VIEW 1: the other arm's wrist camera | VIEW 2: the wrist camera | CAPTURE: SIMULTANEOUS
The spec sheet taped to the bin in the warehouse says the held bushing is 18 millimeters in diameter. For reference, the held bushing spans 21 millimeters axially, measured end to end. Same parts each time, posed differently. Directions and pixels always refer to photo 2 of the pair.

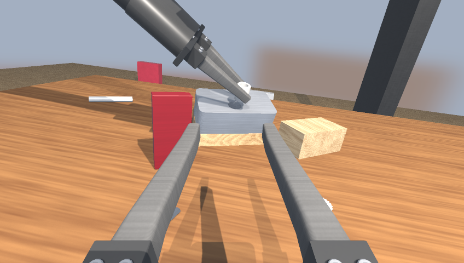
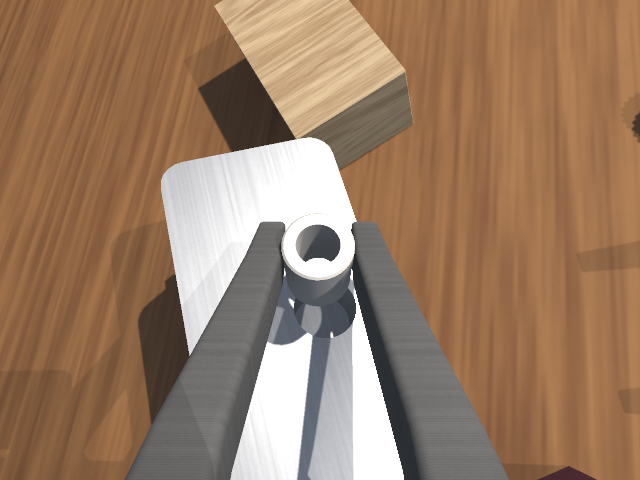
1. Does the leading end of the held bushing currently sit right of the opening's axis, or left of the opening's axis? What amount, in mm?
3.5 mm left
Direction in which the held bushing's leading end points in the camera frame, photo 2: [0.00, 0.42, 0.91]
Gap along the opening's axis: 9.9 mm

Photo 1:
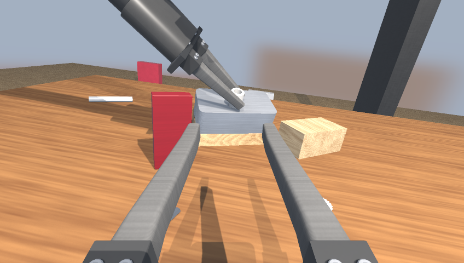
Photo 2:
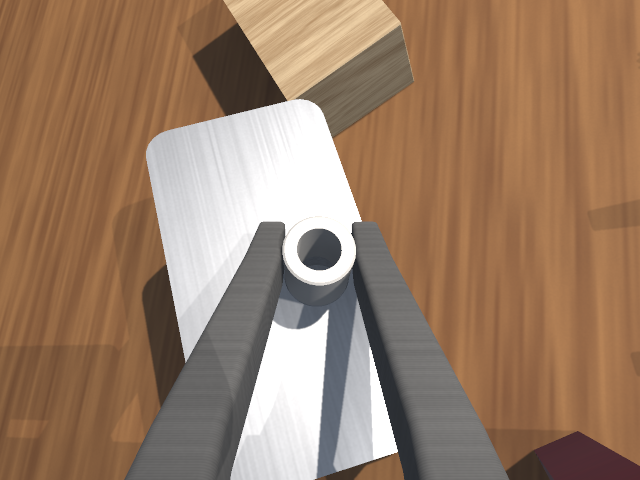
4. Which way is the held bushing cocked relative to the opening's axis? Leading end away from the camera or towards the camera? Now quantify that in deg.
0°
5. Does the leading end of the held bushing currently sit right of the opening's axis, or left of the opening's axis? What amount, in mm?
0.0 mm
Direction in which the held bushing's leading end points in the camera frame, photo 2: [-0.04, 0.36, 0.93]
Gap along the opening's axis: 1.1 mm

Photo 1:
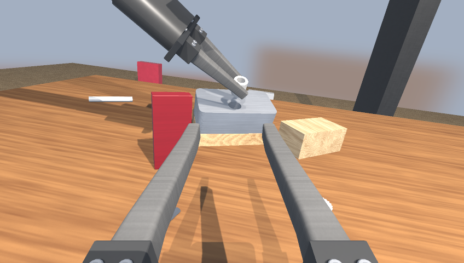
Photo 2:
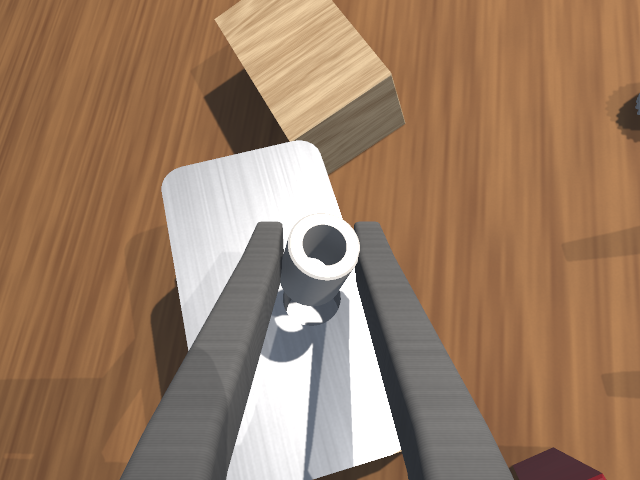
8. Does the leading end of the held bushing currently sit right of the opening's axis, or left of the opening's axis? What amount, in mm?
0.0 mm
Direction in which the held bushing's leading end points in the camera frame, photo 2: [-0.18, 0.42, 0.89]
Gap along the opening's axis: 19.7 mm
